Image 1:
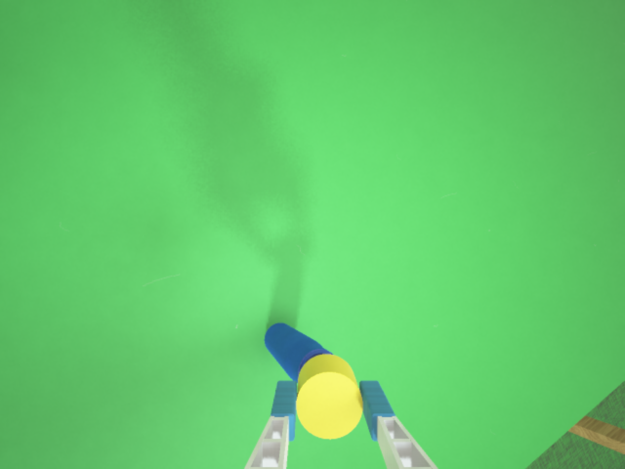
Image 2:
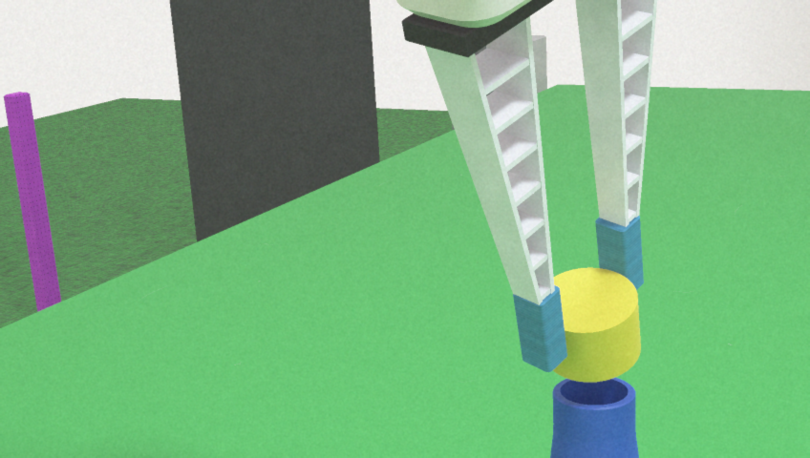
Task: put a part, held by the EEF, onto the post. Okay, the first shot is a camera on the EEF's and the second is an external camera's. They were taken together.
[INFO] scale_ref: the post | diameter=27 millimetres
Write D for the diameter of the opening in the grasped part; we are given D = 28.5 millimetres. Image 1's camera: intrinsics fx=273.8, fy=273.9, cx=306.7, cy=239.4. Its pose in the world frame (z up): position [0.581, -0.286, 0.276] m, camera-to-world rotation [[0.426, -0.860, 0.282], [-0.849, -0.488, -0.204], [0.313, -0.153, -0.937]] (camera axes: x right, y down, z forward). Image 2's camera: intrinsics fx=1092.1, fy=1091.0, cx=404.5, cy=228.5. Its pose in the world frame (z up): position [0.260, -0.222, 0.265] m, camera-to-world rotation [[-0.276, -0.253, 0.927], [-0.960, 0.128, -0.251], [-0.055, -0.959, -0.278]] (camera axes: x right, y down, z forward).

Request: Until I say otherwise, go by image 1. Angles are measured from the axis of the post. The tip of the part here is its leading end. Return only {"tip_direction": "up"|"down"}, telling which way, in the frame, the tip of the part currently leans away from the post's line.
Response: {"tip_direction": "up"}

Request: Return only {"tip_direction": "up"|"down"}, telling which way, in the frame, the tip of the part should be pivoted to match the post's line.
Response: {"tip_direction": "down"}

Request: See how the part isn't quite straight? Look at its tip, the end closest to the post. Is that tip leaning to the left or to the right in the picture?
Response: Right

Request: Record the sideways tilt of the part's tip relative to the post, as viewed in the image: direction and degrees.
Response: Right, 18°

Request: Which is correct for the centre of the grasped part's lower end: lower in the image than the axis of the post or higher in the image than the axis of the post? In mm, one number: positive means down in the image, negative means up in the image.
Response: 0.6

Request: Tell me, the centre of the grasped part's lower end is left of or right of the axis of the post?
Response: Left

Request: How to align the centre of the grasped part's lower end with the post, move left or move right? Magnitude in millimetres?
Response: Right, 1.9 mm

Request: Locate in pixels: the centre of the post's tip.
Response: (319, 372)

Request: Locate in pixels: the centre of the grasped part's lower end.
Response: (326, 382)

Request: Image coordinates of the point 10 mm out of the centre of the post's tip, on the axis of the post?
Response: (325, 377)

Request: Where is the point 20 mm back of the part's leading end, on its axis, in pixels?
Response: (329, 404)

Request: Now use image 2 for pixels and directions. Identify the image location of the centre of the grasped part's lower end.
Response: (591, 348)

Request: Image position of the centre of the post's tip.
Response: (593, 390)

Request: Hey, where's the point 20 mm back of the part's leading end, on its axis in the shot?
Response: (586, 301)

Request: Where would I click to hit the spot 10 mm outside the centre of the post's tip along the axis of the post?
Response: (593, 362)

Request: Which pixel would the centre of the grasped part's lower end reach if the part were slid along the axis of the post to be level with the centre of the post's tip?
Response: (591, 392)

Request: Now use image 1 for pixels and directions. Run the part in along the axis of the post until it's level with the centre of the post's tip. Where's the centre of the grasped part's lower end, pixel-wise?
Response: (316, 373)

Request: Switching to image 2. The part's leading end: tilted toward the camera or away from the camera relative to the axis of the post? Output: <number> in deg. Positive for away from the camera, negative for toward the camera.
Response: 20

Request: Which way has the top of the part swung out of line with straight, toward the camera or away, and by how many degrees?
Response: Toward the camera, 20°

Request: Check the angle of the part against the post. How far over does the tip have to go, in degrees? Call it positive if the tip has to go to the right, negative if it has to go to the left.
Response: -4°

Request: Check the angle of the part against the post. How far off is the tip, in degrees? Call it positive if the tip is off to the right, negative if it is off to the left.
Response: +4°
